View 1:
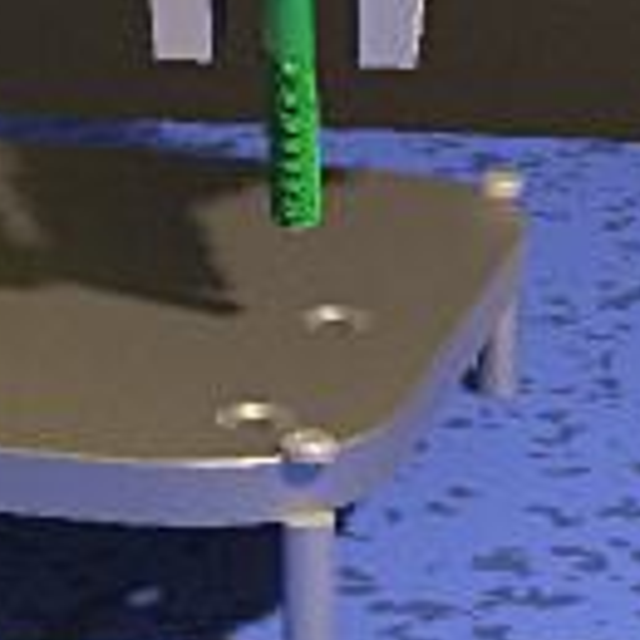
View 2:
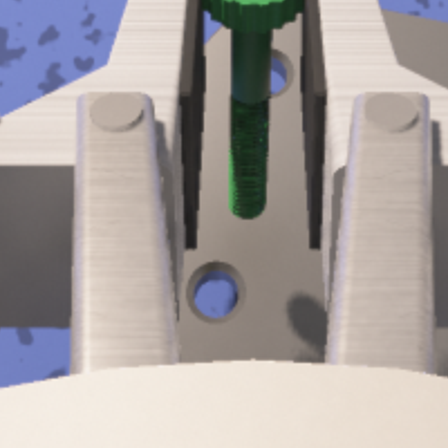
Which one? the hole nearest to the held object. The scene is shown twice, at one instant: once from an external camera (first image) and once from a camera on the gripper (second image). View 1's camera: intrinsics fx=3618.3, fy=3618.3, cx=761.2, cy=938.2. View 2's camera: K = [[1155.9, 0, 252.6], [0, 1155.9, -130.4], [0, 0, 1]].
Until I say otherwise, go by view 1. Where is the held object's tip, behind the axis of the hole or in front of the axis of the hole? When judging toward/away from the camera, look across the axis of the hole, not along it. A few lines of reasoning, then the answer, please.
View 1: tip at (295, 214), hole at (338, 319)
View 2: tip at (247, 205), hole at (216, 292)
Let g be the gap along the axis, d the offset away from view 1's camera, and s the offset to the right in view 1
s ≈ -4.2 mm
In view 1 it looks 10.2 mm out along the axis: 0.96 g + 0.29 d = 10.2
In view 2 it looks 10.2 mm out along the axis: 0.22 g - 0.97 d + 0.07 s = 10.2
Solving: g = 13.0 mm, d = -7.9 mm
=> In front

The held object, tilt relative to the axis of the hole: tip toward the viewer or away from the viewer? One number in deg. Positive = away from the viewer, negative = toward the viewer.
24

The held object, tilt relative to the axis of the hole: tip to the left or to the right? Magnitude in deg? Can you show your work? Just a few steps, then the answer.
Tip at (295, 214)
20 mm back along its center line: (289, 47)
If it were straight, that would be at (293, 9)
The difference has a component of 3.7 px to the left
At about 10.59 px/mm, that's 3.7 / 10.59 = 0.3 mm
Its rear end leans asin(0.3 / 20) = 1° that way, so its tip points to the right
=> Right, 1°
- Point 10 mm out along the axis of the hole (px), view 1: (338, 223)
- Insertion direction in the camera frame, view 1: [-0.05, 0.89, 0.45]
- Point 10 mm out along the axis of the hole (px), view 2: (214, 274)
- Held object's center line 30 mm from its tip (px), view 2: (252, 29)
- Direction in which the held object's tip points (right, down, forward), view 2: [-0.02, 0.83, 0.55]
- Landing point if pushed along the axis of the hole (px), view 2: (246, 232)
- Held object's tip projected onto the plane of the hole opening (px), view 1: (296, 342)

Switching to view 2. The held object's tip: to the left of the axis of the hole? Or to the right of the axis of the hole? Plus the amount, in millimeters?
Right, 4.1 mm

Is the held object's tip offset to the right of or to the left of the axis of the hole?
Right
